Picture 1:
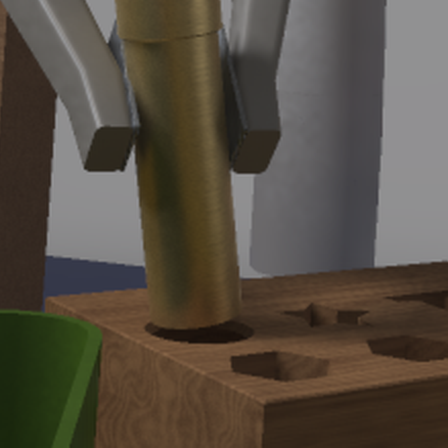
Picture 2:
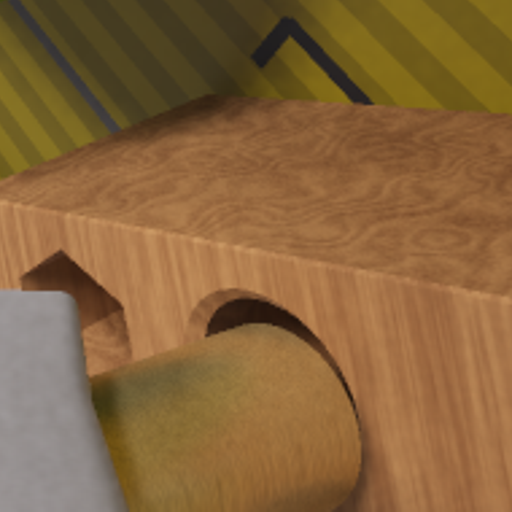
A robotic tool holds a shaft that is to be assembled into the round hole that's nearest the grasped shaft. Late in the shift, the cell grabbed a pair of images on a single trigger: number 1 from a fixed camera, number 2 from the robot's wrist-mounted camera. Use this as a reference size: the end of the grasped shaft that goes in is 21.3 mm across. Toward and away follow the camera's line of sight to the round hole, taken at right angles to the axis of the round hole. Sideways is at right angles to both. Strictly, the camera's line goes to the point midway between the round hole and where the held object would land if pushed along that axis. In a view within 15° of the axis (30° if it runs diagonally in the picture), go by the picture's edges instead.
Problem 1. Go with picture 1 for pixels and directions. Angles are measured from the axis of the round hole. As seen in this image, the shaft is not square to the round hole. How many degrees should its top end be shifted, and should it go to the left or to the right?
9 degrees, to the right

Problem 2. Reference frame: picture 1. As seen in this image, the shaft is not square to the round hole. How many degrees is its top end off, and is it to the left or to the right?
9 degrees, to the left

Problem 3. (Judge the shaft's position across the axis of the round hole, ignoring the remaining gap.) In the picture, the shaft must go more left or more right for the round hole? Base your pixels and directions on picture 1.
More right

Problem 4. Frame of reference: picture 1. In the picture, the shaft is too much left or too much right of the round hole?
Too much left

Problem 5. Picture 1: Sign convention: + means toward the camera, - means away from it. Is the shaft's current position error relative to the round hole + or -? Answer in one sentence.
The error is -.

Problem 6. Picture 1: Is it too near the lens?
No

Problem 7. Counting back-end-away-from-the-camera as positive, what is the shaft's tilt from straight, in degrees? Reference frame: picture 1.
-4 degrees
